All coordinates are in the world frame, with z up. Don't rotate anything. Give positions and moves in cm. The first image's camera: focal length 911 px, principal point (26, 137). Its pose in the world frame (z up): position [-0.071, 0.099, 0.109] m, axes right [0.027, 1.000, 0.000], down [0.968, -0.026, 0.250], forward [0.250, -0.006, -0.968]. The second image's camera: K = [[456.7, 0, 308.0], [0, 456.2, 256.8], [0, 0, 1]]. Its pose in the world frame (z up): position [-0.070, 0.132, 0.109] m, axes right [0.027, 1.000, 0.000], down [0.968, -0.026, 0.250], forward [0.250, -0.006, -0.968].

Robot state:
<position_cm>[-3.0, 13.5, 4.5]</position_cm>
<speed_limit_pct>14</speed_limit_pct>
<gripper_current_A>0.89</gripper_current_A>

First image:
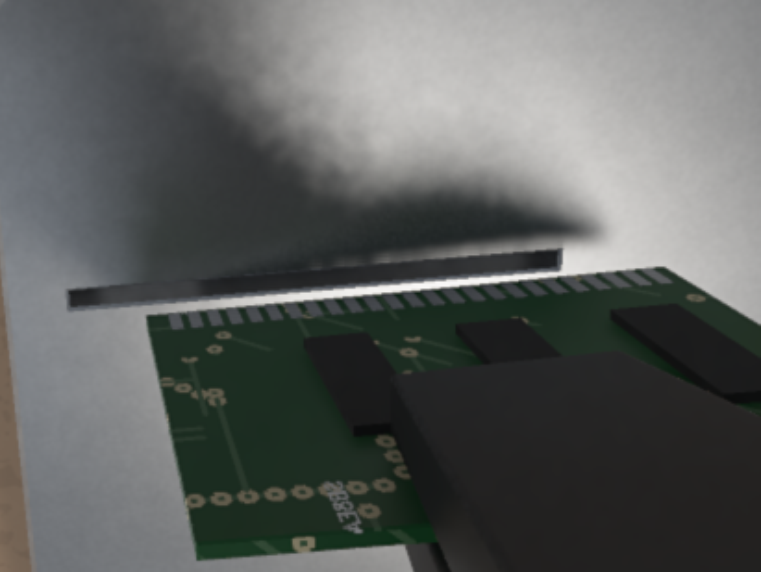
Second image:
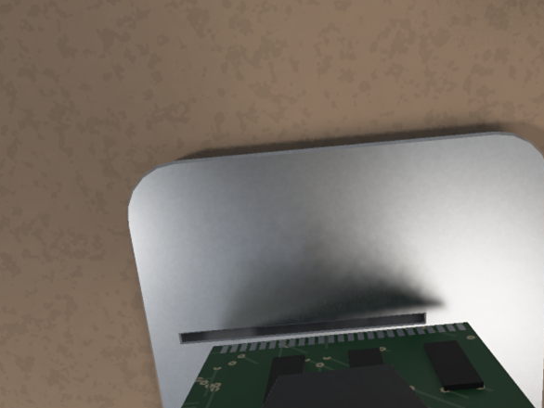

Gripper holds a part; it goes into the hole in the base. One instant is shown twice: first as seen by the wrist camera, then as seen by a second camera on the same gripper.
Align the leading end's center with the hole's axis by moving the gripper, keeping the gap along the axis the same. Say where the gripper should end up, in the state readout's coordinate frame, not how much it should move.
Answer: [-3.0, 12.7, 4.5]
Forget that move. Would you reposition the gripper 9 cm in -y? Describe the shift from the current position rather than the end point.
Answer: [0.0, -9.0, 0.0]
